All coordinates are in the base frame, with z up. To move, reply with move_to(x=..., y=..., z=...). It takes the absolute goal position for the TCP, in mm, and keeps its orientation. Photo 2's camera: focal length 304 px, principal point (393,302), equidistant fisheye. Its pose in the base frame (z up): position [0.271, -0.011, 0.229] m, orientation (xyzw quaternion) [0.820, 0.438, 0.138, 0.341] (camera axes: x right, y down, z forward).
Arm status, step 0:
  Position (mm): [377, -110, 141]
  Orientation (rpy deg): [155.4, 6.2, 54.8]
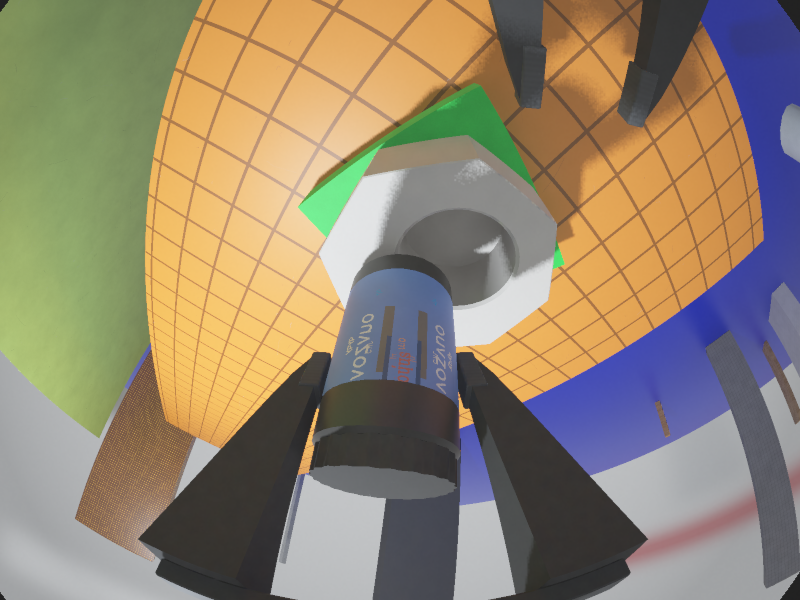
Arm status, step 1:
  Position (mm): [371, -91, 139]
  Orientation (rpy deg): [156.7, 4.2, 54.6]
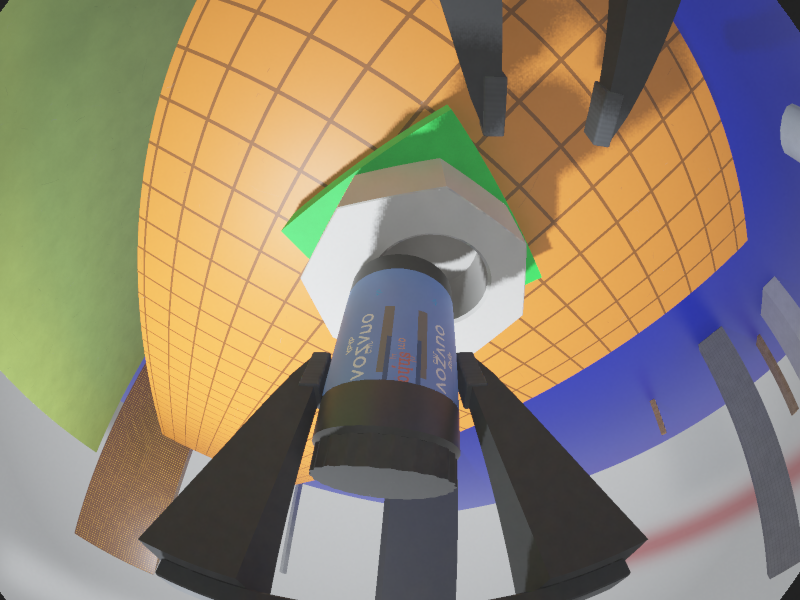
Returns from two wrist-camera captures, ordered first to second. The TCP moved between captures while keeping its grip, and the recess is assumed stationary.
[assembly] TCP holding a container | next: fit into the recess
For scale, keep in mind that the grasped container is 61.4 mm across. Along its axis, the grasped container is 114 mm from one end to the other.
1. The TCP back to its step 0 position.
move_to(x=377, y=-110, z=141)
